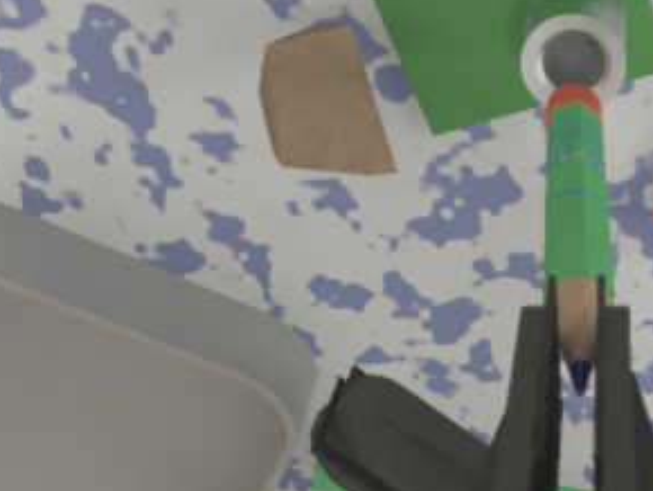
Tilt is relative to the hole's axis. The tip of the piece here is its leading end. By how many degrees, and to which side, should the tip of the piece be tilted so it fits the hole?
2° to the right
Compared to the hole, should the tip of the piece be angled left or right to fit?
Right.
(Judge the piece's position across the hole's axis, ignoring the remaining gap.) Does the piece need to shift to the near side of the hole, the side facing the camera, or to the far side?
near
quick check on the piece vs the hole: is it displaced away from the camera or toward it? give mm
away from the camera, 6 mm
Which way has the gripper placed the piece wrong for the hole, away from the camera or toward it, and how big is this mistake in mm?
Away from the camera, 6 mm.
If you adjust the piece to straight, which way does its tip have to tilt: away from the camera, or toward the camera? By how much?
Toward the camera, 3 degrees
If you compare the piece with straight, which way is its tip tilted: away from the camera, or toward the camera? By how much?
Away from the camera, 3 degrees
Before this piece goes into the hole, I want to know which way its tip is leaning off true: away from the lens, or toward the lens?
Away from the lens
